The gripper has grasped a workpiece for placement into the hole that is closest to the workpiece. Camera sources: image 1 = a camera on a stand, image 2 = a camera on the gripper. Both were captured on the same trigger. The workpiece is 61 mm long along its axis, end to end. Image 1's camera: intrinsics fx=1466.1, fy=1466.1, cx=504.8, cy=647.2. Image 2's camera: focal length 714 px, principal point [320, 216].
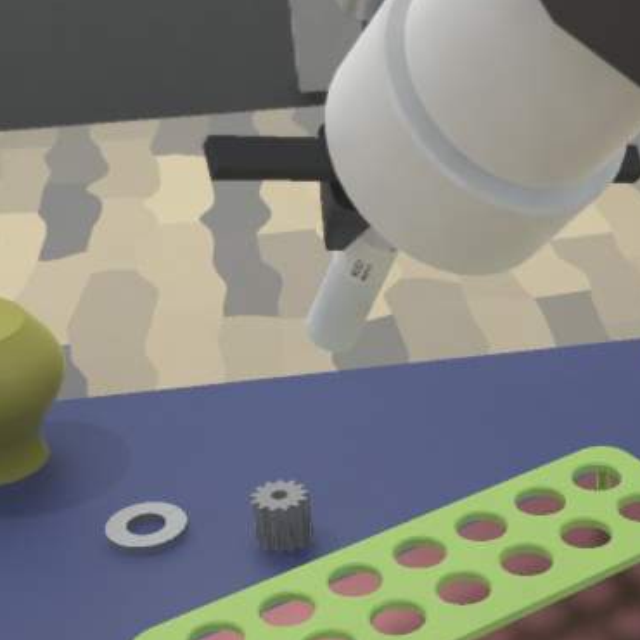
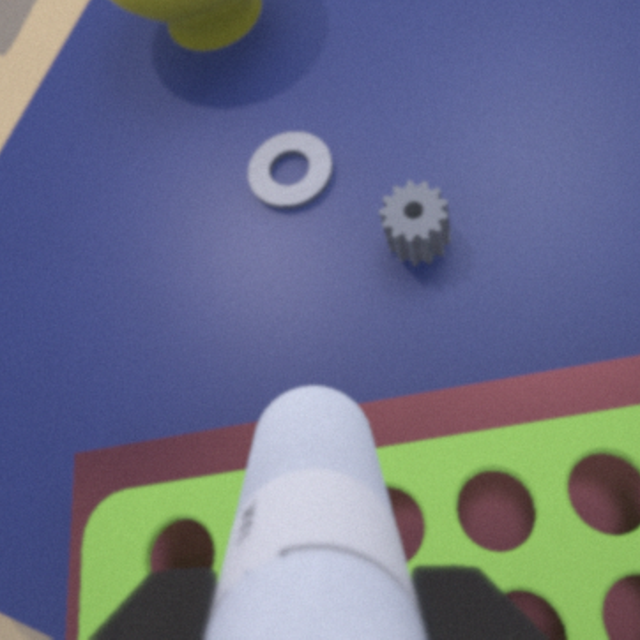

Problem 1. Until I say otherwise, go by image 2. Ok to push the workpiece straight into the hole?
Not yet. Tilt the workpiece's tail end 11° left and 29° up in the image, pivoting on its tip. Shift the workpiece 1.4 mm left and 3.5 mm down in the image. Then push it straight in.
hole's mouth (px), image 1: [355, 579]
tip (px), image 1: [329, 333]
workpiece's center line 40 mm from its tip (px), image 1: [371, 241]
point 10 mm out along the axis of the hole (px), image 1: [352, 554]
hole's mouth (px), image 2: [386, 525]
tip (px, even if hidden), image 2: [313, 442]
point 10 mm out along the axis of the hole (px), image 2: [380, 522]
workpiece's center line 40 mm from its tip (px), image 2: [315, 614]
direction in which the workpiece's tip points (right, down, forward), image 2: [-0.01, -0.02, 1.00]
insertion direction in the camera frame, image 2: [0.21, 0.46, 0.86]
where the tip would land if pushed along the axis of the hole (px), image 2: [391, 509]
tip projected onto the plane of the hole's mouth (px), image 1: [354, 572]
